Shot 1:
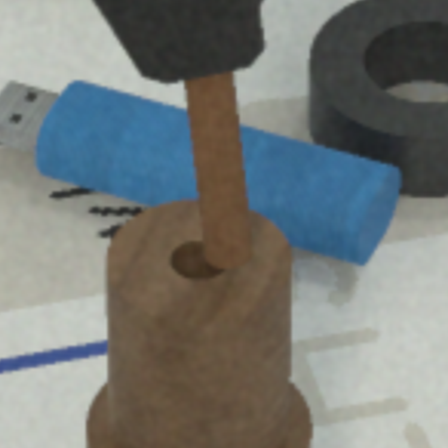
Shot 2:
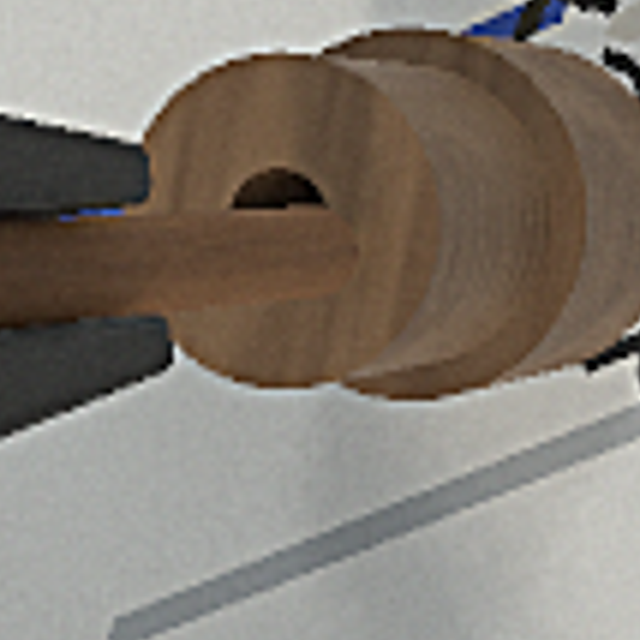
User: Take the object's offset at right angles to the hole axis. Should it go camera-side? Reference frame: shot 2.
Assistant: No.

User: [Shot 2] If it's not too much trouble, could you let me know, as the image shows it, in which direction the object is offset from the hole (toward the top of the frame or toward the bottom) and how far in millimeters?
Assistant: Toward the bottom of the frame, 2 mm

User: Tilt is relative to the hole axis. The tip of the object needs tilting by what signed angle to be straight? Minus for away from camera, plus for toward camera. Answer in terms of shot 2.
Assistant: -5.3°

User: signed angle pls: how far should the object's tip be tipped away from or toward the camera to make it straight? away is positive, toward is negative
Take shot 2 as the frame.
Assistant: +5.3°

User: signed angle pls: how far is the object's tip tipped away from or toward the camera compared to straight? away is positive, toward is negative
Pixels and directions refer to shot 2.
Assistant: -5.3°
